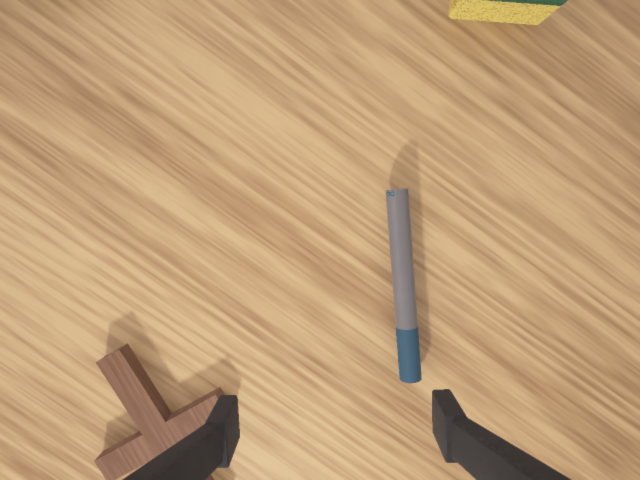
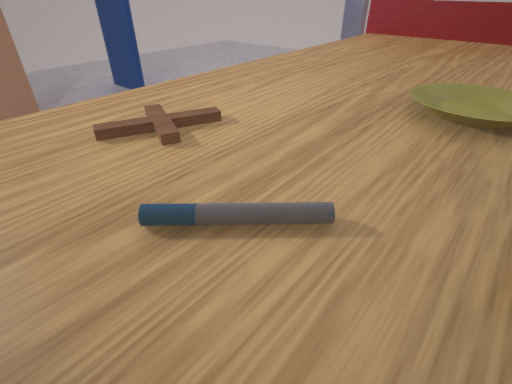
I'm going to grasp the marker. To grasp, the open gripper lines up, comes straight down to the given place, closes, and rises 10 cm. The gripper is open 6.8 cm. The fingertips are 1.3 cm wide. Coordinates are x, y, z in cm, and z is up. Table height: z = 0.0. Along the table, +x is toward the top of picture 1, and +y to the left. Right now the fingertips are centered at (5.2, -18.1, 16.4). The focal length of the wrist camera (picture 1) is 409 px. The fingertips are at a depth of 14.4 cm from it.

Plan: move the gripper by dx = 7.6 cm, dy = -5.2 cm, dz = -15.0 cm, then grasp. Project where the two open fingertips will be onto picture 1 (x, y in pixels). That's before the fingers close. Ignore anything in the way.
(358, 198) and (456, 194)

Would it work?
No.

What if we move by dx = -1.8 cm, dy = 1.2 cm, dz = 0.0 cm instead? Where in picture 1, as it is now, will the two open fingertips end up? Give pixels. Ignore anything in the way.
(206, 461) and (395, 457)

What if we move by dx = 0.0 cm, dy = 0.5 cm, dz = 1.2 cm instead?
(216, 435) and (425, 430)

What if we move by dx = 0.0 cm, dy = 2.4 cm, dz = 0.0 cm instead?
(173, 414) and (364, 410)

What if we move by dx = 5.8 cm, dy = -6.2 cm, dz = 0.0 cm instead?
(419, 256) and (626, 248)

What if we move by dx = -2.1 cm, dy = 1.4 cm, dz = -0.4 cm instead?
(204, 463) and (388, 459)

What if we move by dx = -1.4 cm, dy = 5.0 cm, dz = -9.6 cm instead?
(190, 350) and (304, 347)
